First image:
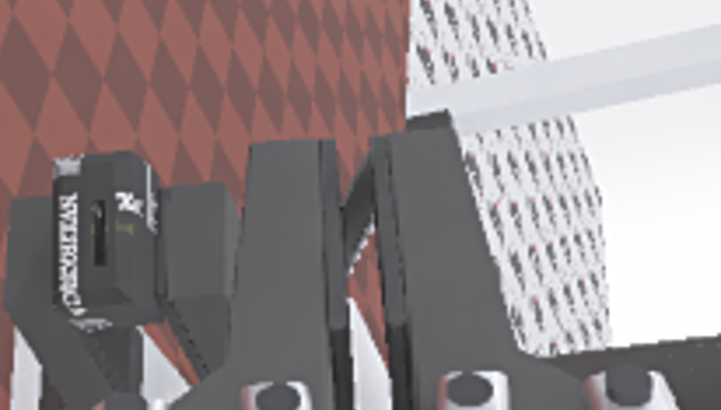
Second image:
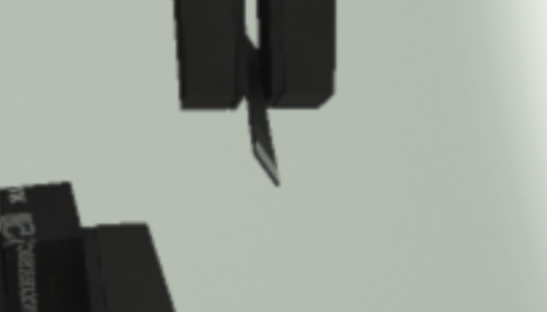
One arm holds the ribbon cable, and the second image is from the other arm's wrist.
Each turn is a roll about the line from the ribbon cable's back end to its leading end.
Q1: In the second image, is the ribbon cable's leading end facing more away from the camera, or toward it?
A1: Toward
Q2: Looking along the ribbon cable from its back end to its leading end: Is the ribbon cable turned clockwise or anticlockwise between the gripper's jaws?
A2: Clockwise
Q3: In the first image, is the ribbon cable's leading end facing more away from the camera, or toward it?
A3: Away
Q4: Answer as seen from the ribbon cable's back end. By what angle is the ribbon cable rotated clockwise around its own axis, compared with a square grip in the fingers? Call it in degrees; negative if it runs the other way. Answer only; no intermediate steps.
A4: 31
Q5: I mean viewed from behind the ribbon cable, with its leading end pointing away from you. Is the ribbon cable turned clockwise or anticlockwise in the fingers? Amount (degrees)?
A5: 31 degrees clockwise
